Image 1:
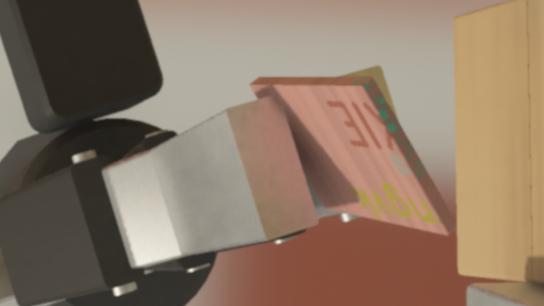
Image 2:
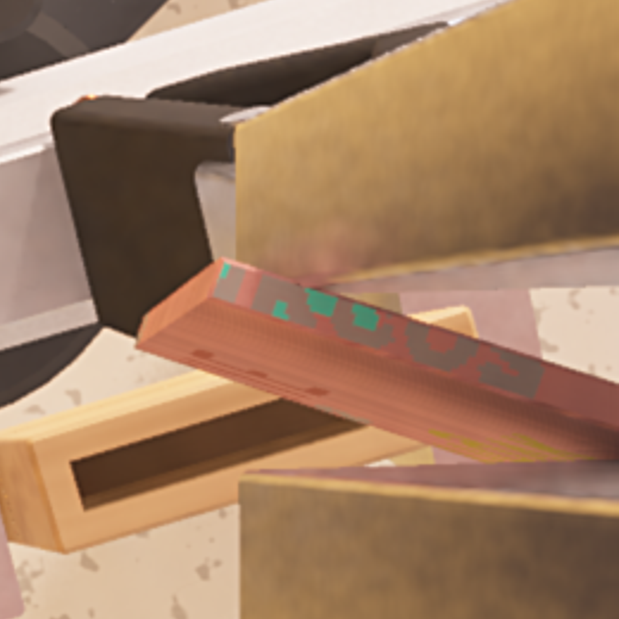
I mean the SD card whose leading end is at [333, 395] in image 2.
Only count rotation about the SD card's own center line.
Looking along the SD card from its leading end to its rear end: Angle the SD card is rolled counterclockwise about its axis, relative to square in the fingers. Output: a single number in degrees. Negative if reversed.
20
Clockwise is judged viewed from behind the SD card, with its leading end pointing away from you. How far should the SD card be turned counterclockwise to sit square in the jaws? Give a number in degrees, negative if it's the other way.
20
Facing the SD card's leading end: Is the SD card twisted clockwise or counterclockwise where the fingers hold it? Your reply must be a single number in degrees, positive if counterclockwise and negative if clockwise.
20
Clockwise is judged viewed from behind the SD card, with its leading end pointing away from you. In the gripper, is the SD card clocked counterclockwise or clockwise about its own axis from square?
clockwise
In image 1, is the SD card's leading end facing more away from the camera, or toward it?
toward
